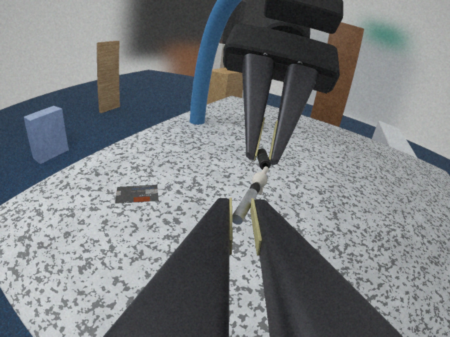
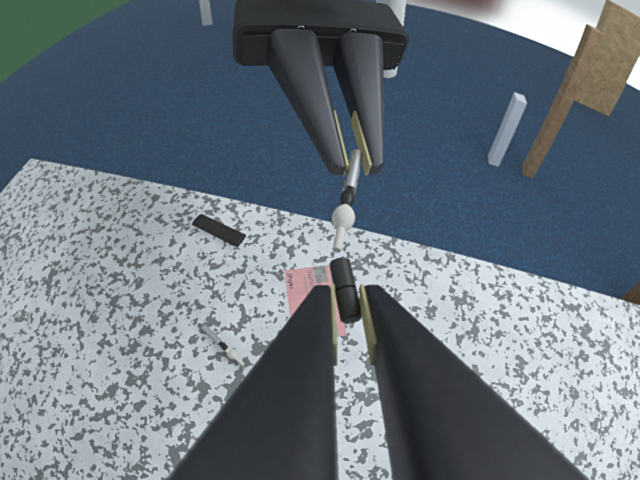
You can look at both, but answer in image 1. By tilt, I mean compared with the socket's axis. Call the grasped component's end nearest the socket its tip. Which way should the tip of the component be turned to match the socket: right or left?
Left
